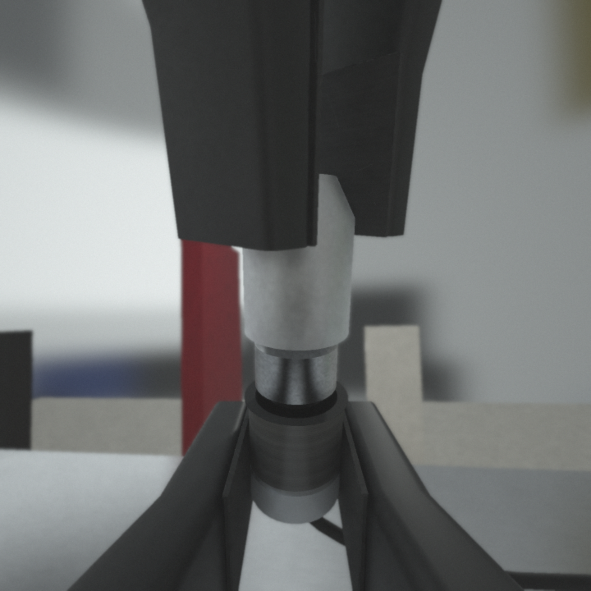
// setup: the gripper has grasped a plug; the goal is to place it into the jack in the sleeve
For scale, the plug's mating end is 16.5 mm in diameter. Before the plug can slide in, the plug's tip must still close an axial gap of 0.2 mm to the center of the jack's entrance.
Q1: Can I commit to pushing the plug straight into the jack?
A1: Yes. It's lined up and straight, so slide it straight in.
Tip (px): (295, 392)
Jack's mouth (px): (296, 393)
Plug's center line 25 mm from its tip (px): (297, 274)
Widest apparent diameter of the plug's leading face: 56 px
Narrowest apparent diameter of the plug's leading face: 30 px
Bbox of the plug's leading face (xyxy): [267, 379, 323, 408]
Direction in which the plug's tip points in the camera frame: [-0.01, 0.97, 0.26]
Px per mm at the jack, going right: 4.8
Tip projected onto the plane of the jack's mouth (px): (295, 393)
